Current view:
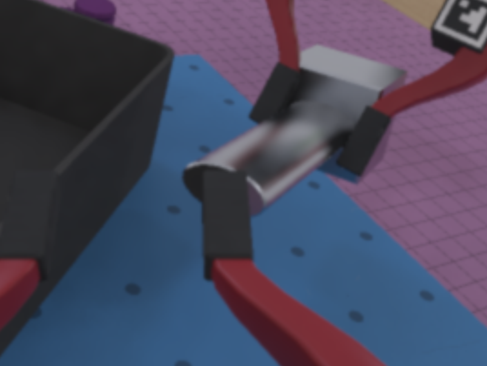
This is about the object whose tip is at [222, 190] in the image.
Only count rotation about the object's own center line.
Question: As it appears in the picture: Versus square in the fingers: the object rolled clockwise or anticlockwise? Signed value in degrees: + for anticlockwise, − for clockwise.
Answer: 9

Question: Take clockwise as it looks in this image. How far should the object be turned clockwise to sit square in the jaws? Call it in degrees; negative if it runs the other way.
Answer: 9

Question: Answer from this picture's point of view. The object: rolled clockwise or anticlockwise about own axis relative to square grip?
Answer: Anticlockwise
